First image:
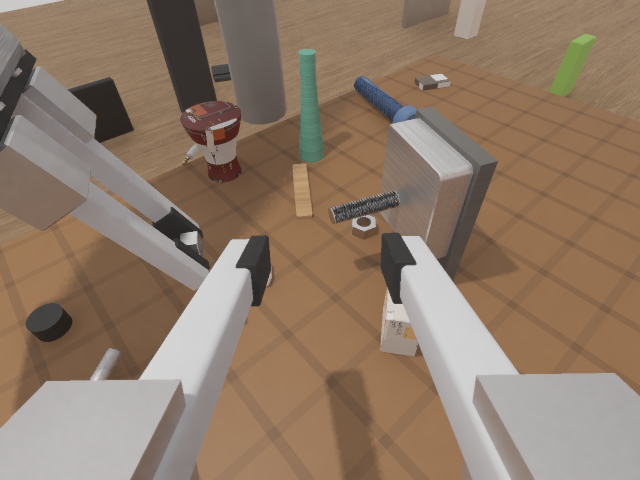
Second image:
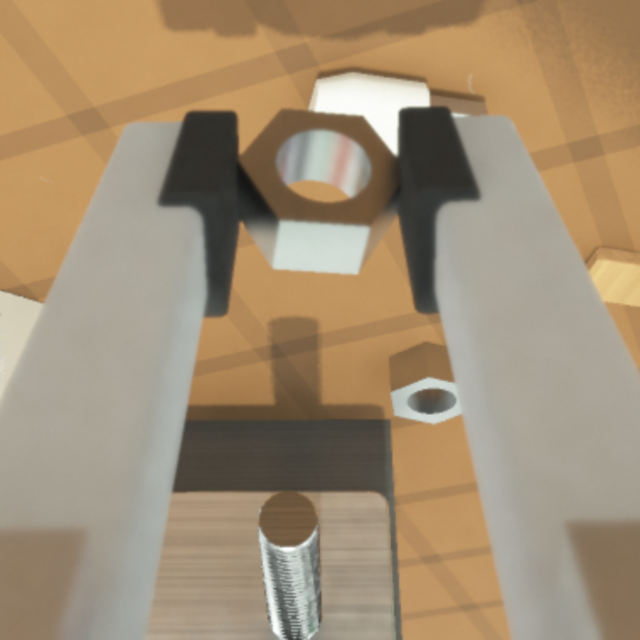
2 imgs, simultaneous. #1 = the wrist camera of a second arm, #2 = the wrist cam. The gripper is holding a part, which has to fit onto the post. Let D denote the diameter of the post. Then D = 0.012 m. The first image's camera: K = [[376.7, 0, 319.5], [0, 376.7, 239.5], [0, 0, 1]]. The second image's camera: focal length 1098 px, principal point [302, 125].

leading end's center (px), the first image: [200, 248]
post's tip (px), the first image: [331, 216]
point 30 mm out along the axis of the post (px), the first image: [287, 227]
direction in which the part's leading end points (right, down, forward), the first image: [0.98, -0.16, 0.14]
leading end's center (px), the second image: [314, 214]
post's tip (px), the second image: [287, 519]
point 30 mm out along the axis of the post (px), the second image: [282, 441]
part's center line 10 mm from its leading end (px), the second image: [323, 166]
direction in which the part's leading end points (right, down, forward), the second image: [-0.12, 0.68, 0.72]
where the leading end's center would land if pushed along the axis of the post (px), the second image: [321, 500]
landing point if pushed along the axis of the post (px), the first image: [327, 214]

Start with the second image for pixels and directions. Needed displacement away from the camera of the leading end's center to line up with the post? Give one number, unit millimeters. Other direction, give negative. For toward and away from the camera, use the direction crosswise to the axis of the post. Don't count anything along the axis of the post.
-3

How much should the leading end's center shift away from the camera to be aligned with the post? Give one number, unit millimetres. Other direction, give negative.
-3

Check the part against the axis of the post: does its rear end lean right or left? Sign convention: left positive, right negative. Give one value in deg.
-7.9

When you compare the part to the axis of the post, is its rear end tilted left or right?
right

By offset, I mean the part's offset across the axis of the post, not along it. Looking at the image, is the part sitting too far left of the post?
No

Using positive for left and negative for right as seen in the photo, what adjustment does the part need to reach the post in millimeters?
+6 mm

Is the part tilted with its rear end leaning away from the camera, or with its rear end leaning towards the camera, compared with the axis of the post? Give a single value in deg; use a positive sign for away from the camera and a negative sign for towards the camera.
-1.2
